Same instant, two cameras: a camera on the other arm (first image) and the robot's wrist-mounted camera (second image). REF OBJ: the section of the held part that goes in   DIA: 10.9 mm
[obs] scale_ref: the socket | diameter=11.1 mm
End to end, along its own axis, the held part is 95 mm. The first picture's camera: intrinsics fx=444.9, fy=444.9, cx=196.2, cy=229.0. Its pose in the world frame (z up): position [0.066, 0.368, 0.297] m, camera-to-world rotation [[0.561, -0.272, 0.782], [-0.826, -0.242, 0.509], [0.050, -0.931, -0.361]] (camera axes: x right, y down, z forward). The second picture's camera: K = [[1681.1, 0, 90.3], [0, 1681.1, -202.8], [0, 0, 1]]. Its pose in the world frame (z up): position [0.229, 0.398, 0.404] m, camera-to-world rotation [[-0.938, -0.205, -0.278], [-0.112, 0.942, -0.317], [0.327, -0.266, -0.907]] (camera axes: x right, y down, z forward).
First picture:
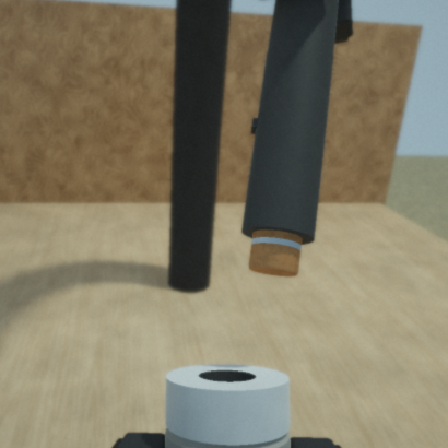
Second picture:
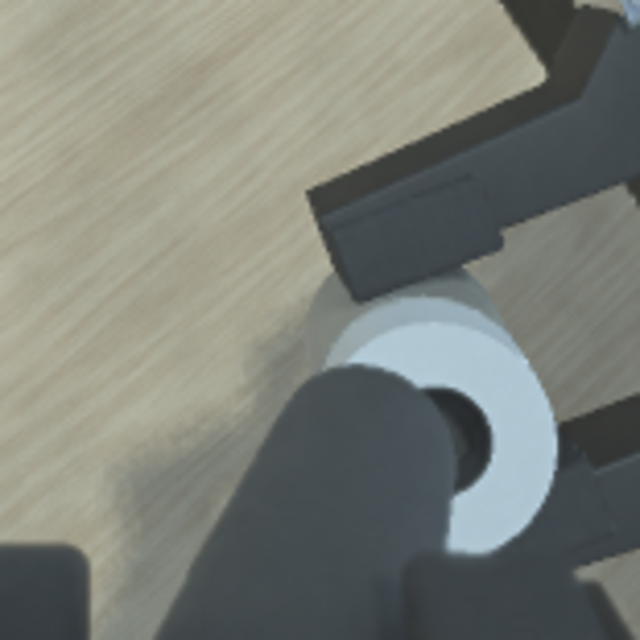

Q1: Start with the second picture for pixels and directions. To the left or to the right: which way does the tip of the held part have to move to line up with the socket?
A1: right
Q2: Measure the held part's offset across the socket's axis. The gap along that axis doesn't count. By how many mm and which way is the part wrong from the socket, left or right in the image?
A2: 6.2 mm left
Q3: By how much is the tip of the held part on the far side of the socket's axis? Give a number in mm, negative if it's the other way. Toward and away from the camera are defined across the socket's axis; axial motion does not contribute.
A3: -9.5
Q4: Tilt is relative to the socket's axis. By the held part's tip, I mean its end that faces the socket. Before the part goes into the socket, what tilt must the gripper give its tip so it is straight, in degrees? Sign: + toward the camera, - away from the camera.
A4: +8°
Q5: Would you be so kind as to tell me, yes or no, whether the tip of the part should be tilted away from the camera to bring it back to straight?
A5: No
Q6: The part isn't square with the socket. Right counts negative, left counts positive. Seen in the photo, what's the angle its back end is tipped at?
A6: 7°
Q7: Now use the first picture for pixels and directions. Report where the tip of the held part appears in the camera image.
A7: (272, 272)
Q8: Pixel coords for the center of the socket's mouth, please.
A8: (227, 375)
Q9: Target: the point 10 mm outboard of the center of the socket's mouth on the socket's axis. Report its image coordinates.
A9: (227, 325)
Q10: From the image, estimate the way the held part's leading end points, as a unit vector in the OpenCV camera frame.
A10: [-0.16, 0.96, -0.21]
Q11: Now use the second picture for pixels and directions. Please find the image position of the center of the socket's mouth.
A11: (437, 441)
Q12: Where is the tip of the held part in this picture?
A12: (370, 436)
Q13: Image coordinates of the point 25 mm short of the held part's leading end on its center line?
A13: (345, 511)
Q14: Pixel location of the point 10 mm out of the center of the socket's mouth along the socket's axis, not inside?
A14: (449, 476)
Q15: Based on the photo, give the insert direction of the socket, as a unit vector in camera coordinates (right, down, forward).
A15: [0.08, 0.03, 1.00]
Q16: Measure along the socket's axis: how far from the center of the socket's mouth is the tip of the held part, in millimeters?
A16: 21.0 mm
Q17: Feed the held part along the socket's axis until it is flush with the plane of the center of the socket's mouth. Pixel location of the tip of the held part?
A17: (354, 367)
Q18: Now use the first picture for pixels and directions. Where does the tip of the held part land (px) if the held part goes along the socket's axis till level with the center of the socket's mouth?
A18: (274, 371)
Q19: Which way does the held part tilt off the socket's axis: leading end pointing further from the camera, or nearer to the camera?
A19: nearer
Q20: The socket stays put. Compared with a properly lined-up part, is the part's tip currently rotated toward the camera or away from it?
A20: The tip is rotated 7° toward the camera.
